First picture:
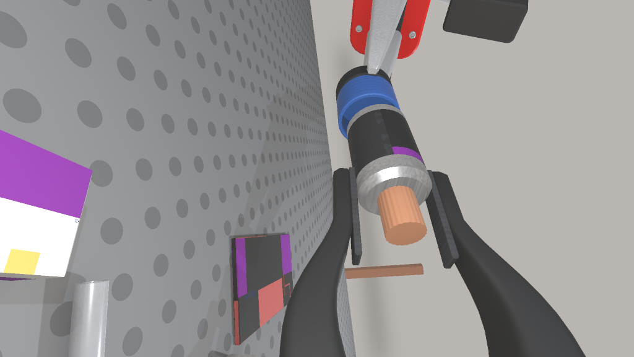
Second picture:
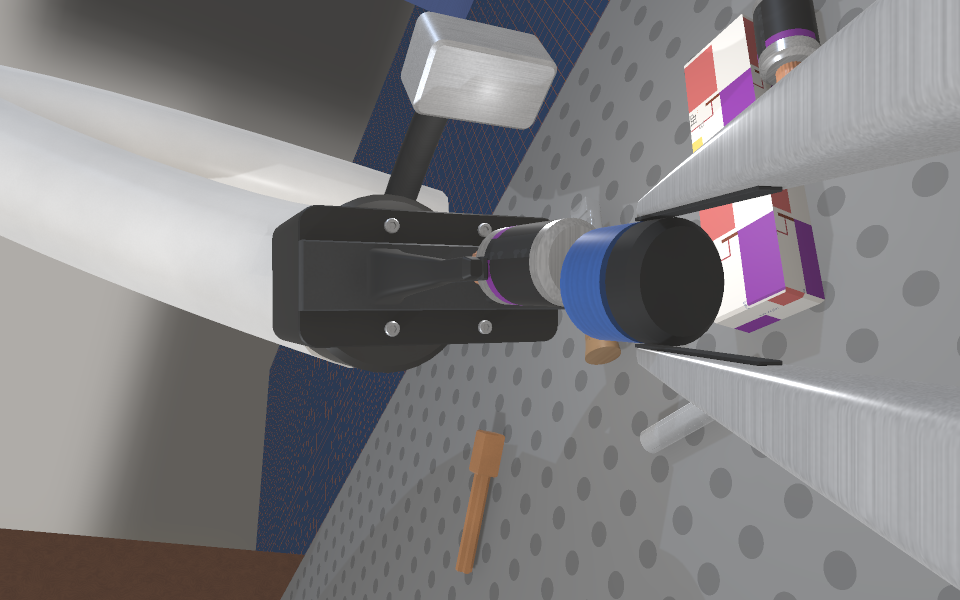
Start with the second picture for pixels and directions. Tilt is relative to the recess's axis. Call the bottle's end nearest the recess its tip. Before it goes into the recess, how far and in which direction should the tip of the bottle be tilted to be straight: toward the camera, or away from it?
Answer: 2° toward the camera
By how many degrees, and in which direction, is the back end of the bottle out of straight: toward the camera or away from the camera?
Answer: 2°, toward the camera
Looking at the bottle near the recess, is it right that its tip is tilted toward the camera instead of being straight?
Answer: No
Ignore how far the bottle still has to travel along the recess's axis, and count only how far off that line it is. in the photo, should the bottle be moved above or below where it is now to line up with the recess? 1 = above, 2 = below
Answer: 2
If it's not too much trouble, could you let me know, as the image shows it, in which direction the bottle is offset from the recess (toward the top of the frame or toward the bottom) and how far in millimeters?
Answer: Toward the top of the frame, 5.3 mm
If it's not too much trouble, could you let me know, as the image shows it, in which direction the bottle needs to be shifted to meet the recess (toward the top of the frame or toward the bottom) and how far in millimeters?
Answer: Toward the bottom of the frame, 5.3 mm
